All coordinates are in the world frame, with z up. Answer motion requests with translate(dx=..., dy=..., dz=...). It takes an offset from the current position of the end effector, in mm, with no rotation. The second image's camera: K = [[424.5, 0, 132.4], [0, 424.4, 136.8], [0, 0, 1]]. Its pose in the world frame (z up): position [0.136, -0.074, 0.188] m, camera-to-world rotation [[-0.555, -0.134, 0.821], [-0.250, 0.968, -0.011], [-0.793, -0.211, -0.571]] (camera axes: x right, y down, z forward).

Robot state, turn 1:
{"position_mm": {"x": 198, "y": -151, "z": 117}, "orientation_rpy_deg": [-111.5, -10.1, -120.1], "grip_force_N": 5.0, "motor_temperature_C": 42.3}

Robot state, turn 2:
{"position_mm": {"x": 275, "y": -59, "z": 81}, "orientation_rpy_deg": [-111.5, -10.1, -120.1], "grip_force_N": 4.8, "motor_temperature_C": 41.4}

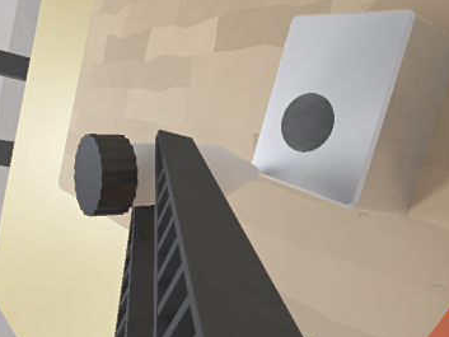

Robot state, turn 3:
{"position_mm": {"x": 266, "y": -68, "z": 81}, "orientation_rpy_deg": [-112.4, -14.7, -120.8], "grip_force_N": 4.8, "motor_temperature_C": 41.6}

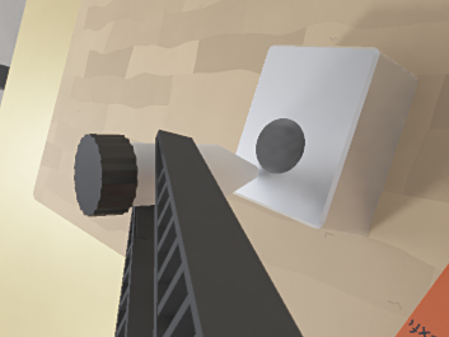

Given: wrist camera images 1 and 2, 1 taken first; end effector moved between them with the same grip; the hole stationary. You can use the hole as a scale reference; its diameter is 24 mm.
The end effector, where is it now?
{"x": 266, "y": -68, "z": 81}
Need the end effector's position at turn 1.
{"x": 198, "y": -151, "z": 117}
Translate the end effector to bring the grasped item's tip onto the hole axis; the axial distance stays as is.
translate(dx=-7, dy=-13, dz=0)
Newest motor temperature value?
41.6 C
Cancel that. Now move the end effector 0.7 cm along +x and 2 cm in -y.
translate(dx=7, dy=-20, dz=0)
